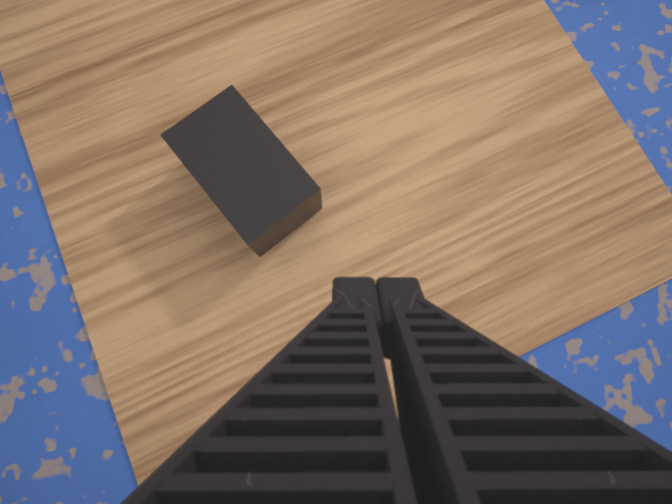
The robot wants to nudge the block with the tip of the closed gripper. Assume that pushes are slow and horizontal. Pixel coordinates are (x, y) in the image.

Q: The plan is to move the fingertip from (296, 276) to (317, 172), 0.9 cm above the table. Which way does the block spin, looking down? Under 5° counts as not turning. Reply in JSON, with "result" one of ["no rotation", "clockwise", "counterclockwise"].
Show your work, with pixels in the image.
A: In the image, it goes mostly up.
The center of mass is at (246, 174). Projected to the push's height, it's at (249, 179).
The push's line passes right of the center of mass.
Pushing up, right of the center of mass, turns it counterclockwise.
Answer: {"result": "counterclockwise"}
